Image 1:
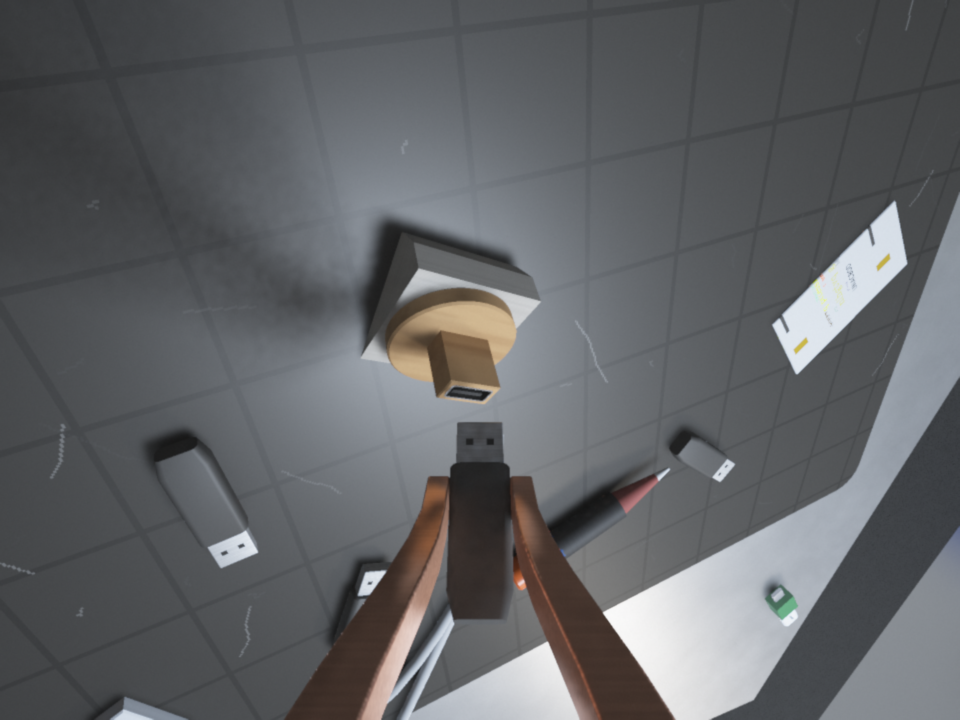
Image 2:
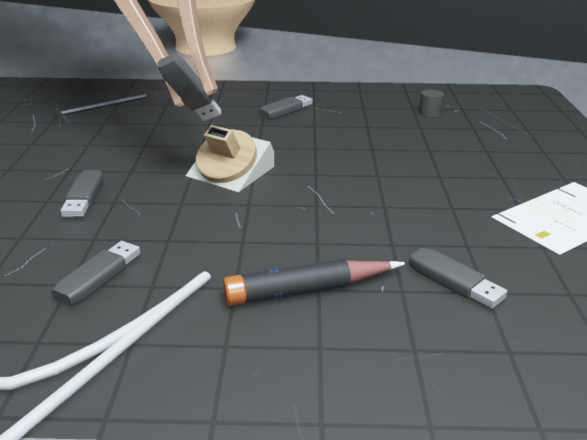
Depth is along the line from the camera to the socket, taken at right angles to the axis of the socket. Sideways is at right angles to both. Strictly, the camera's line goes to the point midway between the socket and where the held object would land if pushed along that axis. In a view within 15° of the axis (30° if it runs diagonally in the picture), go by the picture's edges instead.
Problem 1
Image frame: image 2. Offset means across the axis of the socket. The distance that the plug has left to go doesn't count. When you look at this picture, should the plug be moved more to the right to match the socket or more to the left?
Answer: left

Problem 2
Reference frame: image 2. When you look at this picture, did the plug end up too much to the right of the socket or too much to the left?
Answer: right

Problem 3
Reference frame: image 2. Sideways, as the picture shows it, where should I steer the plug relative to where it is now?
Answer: Further left

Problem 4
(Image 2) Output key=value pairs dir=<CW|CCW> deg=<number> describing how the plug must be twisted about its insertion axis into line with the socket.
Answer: dir=CW deg=32

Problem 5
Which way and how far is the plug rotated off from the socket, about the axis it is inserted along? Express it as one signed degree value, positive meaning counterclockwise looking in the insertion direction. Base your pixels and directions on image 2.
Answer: +32°

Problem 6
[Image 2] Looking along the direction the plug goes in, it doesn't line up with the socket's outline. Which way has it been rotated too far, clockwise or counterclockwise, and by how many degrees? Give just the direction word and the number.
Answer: counterclockwise 32

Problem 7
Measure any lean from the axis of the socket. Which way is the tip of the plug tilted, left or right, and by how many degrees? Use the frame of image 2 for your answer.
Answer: Right, 11 degrees

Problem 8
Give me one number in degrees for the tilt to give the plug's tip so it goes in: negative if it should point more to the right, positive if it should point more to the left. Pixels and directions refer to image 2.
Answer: +11°

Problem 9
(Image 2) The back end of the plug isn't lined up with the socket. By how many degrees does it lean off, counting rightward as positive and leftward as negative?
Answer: -11°

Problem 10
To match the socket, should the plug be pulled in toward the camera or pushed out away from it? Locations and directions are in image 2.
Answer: Pulled in

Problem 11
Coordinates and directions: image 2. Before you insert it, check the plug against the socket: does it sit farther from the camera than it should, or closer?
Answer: Farther
